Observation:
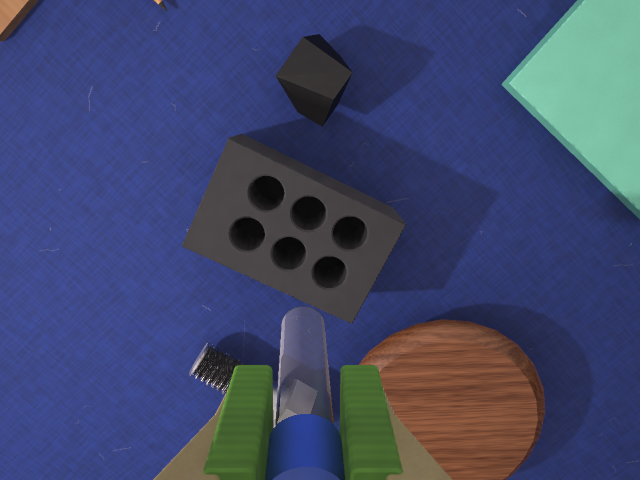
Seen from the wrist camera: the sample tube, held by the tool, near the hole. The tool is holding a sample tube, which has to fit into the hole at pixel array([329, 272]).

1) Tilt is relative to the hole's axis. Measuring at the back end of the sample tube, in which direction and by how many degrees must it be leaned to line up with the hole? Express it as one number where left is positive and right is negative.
+2°
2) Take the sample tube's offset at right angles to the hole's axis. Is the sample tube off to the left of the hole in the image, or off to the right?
It's off to the left.
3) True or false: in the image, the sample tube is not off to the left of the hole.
False
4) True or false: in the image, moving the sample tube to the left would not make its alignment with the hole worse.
False
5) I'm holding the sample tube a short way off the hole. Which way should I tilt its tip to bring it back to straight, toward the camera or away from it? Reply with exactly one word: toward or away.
away
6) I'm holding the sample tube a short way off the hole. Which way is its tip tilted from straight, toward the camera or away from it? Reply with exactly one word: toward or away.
toward
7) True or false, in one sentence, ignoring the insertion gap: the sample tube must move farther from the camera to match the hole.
True, it must move farther from the camera.
